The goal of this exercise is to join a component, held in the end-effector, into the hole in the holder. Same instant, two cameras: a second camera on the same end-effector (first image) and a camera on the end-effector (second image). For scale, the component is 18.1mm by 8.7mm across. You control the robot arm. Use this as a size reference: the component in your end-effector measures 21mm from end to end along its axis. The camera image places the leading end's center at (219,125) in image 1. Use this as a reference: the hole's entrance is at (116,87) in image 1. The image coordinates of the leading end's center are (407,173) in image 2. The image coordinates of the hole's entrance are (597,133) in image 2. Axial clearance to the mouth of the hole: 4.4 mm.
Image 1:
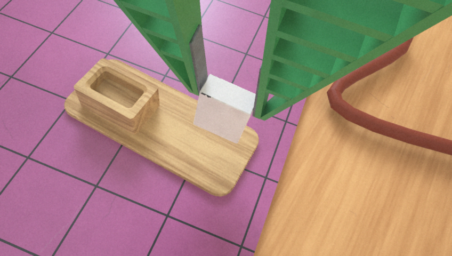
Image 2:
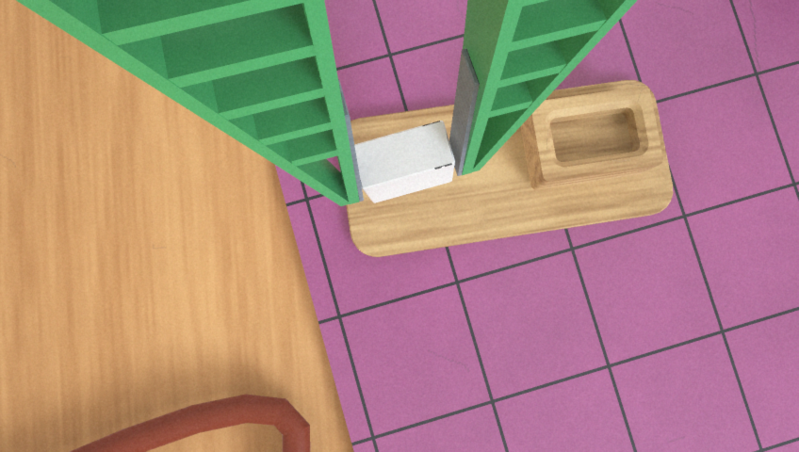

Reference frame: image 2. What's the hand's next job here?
Tilt the component's rear end 5 deg right, pivoting on its leading end. Roll it 6 deg clockwise, as seen from its rear end. Shift the component 43.7 mm right and 10.6 mm up in the image. Then guide it straight in.
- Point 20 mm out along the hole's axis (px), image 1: (108,52)
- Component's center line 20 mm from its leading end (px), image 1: (229,96)
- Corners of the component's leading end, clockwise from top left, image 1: (202,106), (245,126), (237,144), (192,124)
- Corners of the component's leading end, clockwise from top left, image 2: (362,166), (442,143), (452,181), (372,203)
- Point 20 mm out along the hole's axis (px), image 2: (629,108)
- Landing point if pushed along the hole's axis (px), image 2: (406,177)
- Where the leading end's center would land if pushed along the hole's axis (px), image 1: (218,131)
